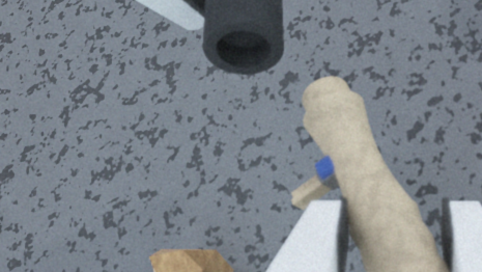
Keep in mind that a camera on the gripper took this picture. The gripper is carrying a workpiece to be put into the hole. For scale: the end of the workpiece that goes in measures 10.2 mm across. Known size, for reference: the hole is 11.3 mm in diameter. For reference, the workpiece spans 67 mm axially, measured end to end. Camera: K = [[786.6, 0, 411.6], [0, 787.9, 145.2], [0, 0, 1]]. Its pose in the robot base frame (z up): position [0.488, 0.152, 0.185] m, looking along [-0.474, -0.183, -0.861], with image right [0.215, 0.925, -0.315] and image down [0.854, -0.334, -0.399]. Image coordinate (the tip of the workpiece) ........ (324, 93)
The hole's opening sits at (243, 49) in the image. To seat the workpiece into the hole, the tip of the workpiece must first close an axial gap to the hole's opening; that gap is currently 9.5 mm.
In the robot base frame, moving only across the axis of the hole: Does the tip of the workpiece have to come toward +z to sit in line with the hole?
Yes
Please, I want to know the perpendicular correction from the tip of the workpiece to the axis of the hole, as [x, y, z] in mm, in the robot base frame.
[-2.2, -13.2, 10.2]
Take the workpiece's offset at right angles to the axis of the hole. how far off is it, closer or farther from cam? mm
farther, 3 mm
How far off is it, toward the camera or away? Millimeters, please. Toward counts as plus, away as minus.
-3 mm
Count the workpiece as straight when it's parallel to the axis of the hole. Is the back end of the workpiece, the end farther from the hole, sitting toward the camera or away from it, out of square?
Toward the camera
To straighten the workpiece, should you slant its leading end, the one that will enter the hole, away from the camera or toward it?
toward
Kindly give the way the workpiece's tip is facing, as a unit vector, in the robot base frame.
[-0.98, -0.21, -0.05]
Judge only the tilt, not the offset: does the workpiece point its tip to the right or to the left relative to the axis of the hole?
Left
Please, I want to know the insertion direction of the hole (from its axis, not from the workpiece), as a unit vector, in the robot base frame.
[-0.99, 0.06, -0.14]
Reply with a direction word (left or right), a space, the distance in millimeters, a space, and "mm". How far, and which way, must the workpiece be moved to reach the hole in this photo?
left 16 mm
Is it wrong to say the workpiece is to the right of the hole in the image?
No
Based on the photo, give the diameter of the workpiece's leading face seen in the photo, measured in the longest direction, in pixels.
46 px
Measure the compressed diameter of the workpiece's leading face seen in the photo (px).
29 px
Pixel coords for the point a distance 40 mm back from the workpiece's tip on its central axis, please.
(396, 248)
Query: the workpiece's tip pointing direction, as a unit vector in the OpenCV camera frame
[-0.39, -0.74, 0.54]
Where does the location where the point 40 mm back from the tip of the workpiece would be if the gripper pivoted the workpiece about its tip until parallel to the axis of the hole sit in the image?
(336, 263)
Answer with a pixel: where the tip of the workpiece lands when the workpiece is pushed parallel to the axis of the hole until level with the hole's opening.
(322, 59)
